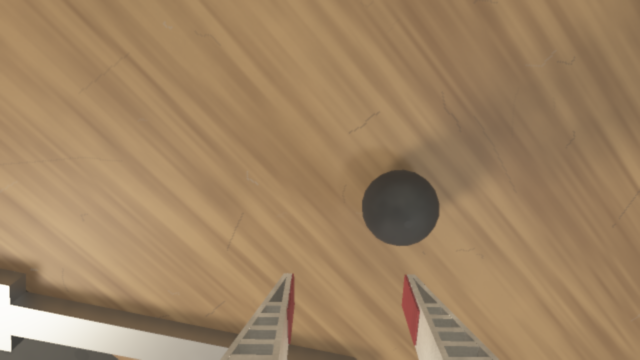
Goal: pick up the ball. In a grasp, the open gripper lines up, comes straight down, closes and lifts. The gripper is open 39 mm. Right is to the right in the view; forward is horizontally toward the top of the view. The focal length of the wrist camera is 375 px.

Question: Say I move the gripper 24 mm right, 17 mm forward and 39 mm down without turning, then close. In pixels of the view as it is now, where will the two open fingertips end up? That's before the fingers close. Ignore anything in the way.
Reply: [354, 202] and [442, 203]

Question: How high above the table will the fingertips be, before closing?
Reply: 13 mm

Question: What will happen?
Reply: It's held firmly, and lifts cleanly.

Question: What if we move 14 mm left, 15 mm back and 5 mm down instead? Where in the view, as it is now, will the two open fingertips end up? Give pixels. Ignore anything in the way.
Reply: [259, 313] and [359, 314]

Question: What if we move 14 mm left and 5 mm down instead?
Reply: [257, 280] and [362, 281]
